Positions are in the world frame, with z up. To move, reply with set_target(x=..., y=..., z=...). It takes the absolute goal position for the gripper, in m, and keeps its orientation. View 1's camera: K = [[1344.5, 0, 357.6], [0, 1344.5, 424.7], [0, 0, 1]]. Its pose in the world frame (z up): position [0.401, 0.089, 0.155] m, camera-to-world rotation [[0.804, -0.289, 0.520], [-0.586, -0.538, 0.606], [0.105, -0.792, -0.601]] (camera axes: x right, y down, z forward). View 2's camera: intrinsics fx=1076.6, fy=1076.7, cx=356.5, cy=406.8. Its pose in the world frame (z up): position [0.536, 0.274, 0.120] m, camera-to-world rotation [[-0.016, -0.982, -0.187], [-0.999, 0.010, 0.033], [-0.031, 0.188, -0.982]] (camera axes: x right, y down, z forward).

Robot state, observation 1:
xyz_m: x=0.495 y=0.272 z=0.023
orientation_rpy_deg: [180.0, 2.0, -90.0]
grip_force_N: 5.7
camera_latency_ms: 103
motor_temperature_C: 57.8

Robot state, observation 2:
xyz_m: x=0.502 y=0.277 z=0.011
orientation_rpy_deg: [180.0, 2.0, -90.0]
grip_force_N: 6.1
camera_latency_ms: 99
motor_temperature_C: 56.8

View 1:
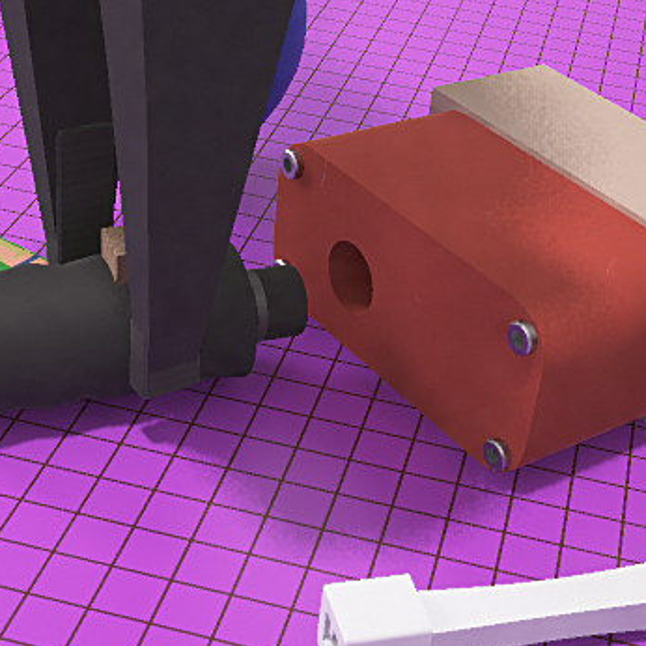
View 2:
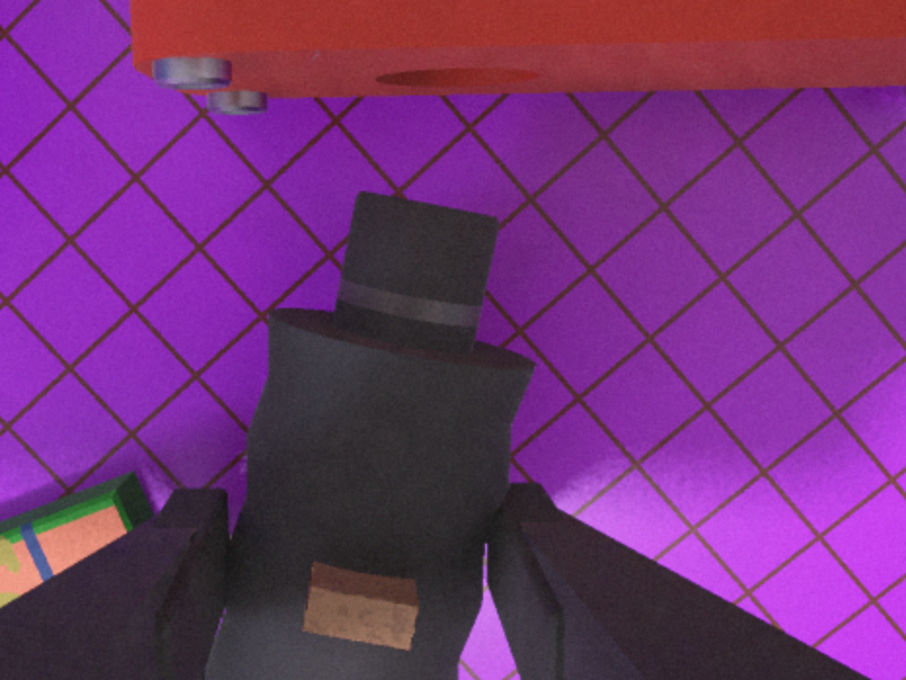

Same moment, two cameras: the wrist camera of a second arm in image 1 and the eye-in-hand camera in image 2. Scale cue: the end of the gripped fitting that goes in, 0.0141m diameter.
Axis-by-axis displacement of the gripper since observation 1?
x=0.007 y=0.005 z=-0.012
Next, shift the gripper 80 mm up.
set_target(x=0.502, y=0.277, z=0.091)
